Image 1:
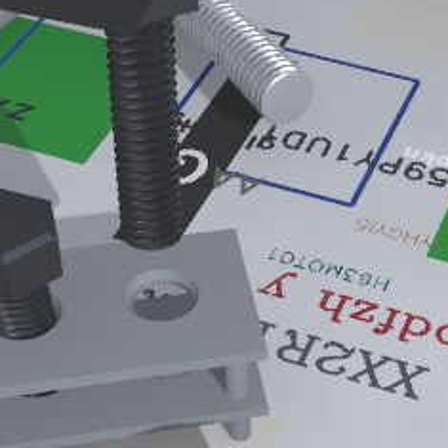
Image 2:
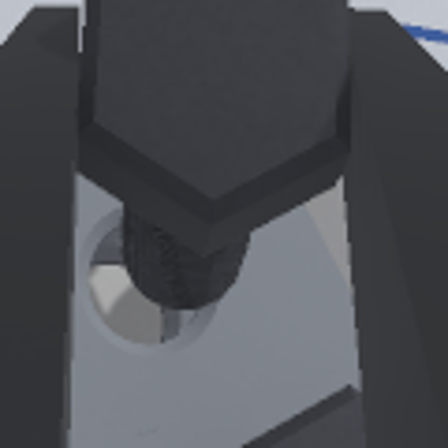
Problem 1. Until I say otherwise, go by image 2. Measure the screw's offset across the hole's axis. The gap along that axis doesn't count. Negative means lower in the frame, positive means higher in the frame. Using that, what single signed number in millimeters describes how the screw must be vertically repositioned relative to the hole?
+0.7 mm
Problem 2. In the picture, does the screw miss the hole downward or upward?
It misses downward in the picture.
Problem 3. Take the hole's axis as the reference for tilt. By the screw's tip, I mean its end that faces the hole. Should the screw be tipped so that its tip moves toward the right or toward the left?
Its tip should move toward the left.
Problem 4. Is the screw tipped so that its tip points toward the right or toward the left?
Its tip points toward the right.
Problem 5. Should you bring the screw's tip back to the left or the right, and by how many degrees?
The left, 11°
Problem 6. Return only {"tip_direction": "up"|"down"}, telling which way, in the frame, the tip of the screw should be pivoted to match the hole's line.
{"tip_direction": "down"}
